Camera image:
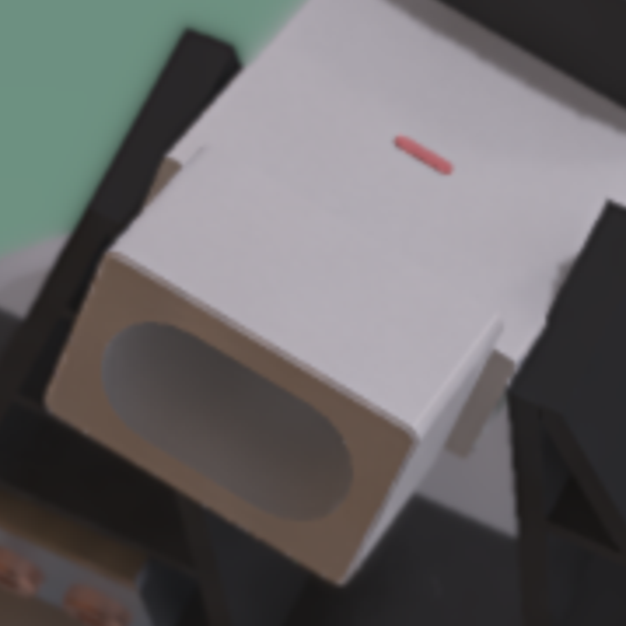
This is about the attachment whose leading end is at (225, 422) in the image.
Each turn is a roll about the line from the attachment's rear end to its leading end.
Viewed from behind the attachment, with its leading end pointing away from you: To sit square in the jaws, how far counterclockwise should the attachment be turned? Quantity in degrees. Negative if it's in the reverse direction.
-10
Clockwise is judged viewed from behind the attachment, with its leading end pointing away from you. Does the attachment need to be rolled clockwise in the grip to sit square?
Yes
